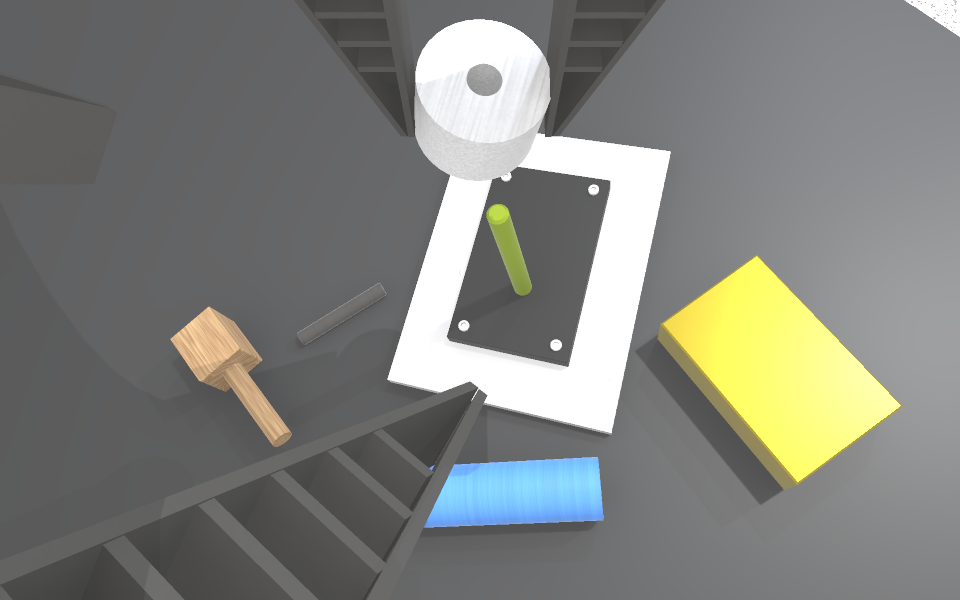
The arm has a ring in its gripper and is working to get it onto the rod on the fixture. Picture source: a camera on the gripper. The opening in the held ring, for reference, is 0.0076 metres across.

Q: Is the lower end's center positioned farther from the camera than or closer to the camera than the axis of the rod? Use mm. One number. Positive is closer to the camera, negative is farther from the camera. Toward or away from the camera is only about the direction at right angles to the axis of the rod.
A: -0.8
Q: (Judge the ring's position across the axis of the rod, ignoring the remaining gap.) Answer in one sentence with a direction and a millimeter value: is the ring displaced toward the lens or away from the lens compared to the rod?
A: It is displaced 0.8 mm away from the lens.
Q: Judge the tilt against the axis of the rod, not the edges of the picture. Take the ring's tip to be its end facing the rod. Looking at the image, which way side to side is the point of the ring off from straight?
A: Left
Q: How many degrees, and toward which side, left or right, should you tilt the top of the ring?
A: 14 degrees, left
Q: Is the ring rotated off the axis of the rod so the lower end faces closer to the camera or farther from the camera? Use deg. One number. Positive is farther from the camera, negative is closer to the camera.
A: +10
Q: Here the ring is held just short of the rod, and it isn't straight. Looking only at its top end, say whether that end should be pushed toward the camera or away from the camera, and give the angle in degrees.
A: Away from the camera, 10°
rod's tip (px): (497, 212)
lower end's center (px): (474, 124)
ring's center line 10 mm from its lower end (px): (479, 103)
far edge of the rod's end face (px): (494, 205)
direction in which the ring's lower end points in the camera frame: [-0.11, 0.24, 0.97]
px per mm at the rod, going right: 3.4
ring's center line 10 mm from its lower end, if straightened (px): (466, 99)
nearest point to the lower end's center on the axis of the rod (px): (468, 129)
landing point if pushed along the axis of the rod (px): (502, 208)
